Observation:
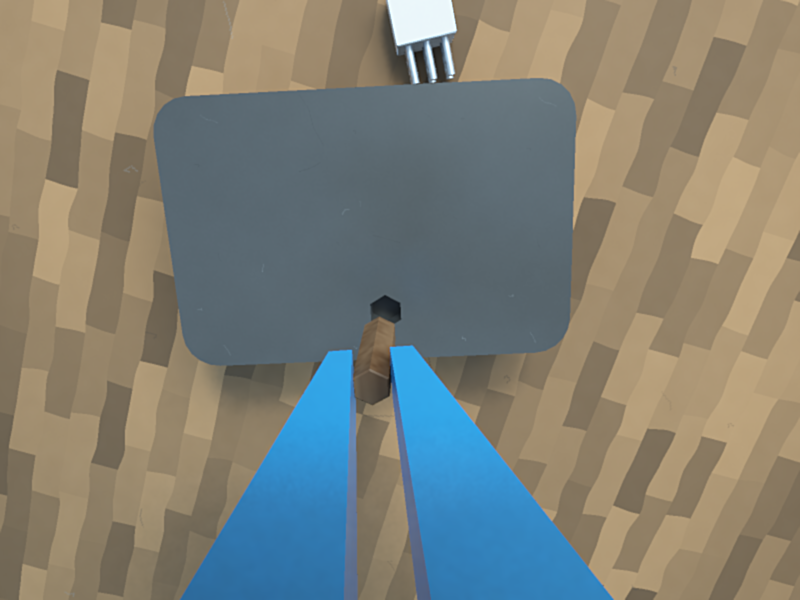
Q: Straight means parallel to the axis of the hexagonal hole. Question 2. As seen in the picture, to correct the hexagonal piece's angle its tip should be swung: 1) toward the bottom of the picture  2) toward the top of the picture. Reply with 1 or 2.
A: 1

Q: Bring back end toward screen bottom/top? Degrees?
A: Toward screen top, 9°

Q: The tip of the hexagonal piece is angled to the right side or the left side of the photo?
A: It is angled to the right side.

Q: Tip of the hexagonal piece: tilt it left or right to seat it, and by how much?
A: Left by 2°

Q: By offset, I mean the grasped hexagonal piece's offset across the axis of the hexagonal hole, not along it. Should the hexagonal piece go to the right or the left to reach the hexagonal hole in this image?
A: The right

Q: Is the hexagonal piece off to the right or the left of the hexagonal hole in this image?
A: The left
